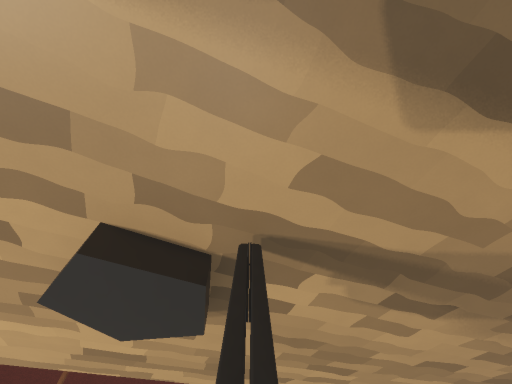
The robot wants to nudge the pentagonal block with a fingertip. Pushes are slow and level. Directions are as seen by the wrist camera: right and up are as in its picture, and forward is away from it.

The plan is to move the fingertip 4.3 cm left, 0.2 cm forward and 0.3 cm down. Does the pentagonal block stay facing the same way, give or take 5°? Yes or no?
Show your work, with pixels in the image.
The push goes from (249, 249) to (154, 255).
In the image, it goes mostly left.
The center of mass is at (139, 292).
The push's line passes above the center of mass.
Pushing left, above the center of mass, turns it counterclockwise.
Answer: No

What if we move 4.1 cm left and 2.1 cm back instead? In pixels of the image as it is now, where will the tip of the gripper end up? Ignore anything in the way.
(131, 264)

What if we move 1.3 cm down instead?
(249, 277)
